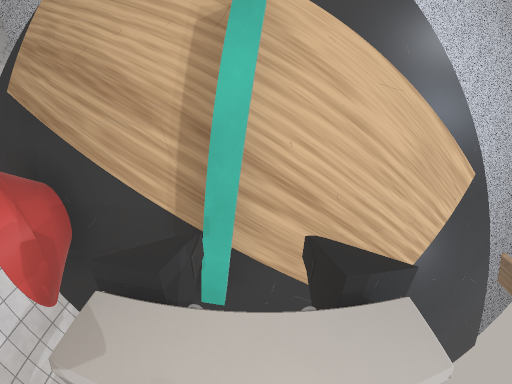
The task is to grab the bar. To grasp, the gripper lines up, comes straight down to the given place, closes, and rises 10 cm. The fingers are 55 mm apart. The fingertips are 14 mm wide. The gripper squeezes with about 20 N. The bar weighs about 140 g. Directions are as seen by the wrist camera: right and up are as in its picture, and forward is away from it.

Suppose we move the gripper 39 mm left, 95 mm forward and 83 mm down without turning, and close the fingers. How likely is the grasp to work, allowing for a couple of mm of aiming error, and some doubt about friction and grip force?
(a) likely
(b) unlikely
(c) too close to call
c
